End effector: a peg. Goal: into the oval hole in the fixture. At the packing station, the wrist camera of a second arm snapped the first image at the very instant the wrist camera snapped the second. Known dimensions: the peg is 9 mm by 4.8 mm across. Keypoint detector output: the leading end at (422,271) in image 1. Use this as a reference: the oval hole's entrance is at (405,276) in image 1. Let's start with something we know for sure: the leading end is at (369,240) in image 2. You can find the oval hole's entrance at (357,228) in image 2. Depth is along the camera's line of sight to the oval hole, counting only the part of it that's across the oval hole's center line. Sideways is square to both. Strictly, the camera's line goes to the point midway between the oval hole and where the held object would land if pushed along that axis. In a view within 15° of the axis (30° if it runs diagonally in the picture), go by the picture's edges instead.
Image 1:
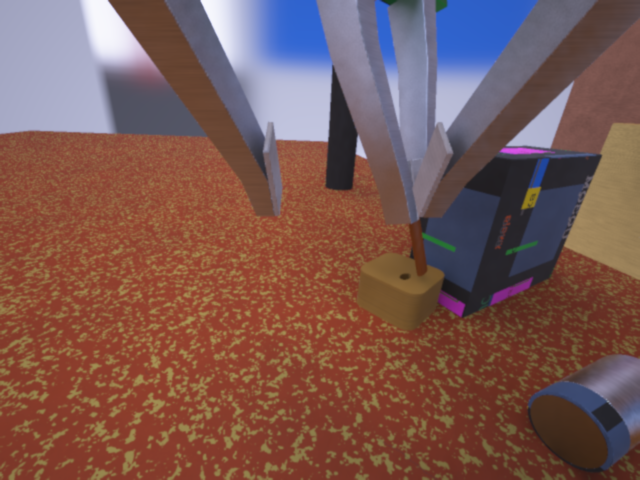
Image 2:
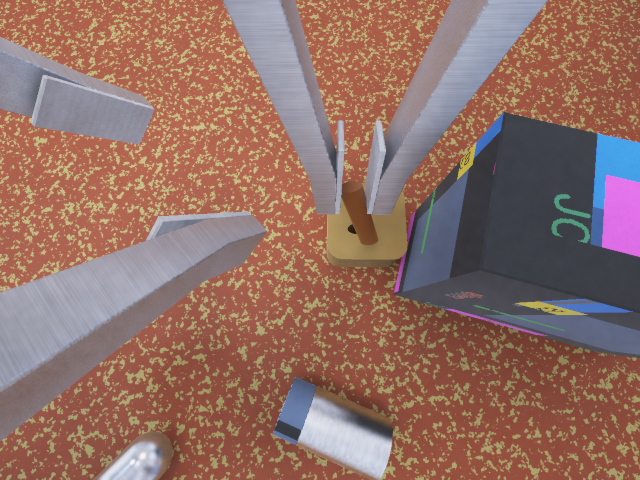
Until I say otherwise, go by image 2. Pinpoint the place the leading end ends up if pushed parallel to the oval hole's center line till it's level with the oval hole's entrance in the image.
(367,242)
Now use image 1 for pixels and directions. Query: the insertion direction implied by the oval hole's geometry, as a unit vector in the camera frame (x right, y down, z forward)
[-0.05, 0.91, 0.40]
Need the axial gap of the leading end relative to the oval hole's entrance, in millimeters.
4 mm
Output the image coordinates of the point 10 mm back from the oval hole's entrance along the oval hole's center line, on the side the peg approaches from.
(408,261)
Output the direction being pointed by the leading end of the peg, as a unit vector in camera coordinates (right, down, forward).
[0.29, 0.85, 0.45]
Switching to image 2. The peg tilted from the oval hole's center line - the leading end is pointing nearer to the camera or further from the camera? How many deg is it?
Nearer, 3°
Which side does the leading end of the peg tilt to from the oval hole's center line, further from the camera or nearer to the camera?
Nearer
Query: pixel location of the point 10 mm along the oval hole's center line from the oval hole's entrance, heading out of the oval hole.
(359,223)
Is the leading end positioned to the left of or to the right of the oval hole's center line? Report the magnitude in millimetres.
Right, 8 mm
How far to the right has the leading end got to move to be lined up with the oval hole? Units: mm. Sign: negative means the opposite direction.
-8
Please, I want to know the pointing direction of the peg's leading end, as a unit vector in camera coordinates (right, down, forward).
[0.29, 0.42, 0.86]
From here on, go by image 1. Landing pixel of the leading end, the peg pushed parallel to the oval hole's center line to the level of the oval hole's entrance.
(420,278)
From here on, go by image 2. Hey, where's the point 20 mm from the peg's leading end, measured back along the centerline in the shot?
(362,221)
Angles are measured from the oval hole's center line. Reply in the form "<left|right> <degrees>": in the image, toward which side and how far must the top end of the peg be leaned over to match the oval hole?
right 20
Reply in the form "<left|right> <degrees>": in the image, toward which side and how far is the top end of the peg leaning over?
left 20
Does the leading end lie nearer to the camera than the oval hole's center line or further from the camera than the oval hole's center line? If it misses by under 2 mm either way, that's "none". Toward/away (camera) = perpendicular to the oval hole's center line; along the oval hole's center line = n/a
Nearer
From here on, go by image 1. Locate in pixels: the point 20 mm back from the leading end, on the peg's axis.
(417,243)
